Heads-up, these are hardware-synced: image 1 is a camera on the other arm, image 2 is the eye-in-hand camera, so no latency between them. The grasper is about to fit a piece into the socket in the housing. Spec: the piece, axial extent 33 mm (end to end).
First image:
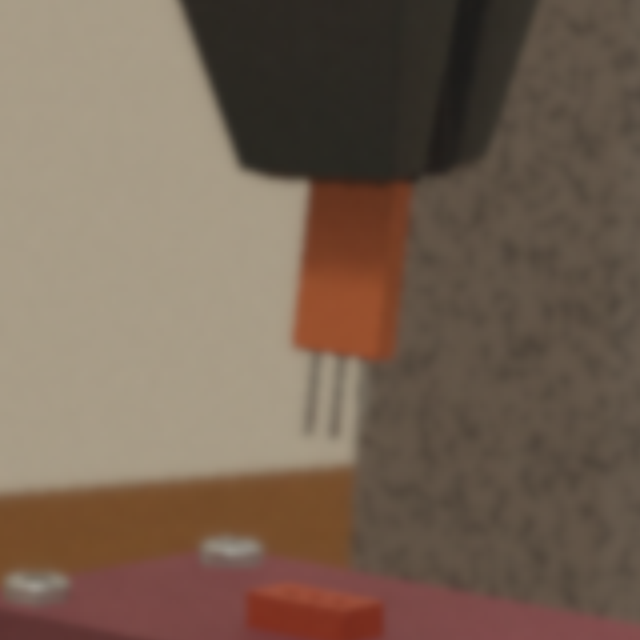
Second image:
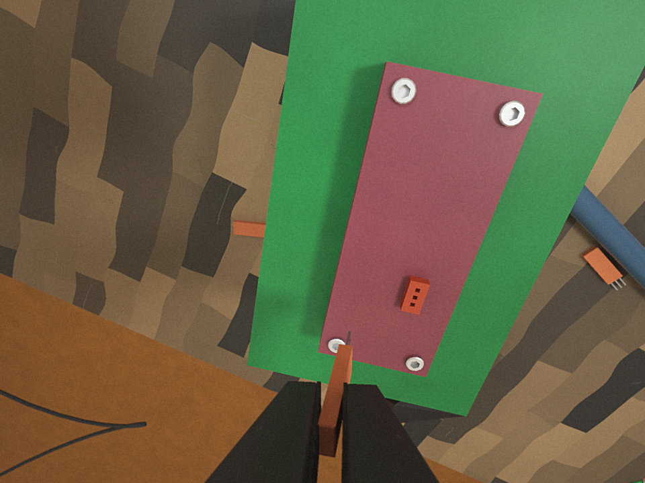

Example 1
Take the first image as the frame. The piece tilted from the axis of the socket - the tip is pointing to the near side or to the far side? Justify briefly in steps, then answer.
If it were straight, the piece would be seen about 81° from end-on
It's seen about 85° from end-on
Its back end leans 85 - 81 = 4° to the far side, so its tip points to the near side
Answer: Near side
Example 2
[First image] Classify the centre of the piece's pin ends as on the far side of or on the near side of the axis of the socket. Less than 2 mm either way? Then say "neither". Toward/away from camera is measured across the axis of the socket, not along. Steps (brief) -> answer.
The first image: tip at [332, 439], socket at [315, 596]
The second image: tip at [349, 339], socket at [415, 297]
Let g be the gap along the axis, d the offset away from the first image's camera, and s the offset to the right in the first image
s ≈ 1.0 mm
In the first image it looks 14.1 mm out along the axis: 0.98 g + 0.2 d = 14.1
In the second image it looks -19.9 mm across the axis (right is positive): -0.97 d - 0.23 s = -19.9
Solving: g = 10.2 mm, d = 20.3 mm
Answer: Far side
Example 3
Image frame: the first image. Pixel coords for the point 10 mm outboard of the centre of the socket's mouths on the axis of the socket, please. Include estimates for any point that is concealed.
[319, 479]
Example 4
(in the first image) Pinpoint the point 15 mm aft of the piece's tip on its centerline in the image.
[350, 273]
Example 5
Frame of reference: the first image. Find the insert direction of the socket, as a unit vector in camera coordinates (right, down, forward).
[-0.04, 0.99, 0.12]
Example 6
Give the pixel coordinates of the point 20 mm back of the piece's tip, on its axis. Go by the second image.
[337, 392]
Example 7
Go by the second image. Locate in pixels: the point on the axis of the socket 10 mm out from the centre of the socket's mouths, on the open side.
[419, 318]
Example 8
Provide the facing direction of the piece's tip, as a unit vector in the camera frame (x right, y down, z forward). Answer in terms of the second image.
[0.20, -0.37, 0.91]
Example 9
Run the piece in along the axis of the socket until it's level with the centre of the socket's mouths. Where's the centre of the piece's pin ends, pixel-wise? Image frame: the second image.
[351, 318]
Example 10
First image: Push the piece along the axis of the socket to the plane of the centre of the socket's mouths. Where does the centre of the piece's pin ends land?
[328, 552]
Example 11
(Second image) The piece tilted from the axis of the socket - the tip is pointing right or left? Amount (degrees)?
5 deg right
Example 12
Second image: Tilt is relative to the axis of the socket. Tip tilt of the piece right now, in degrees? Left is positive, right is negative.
-5°
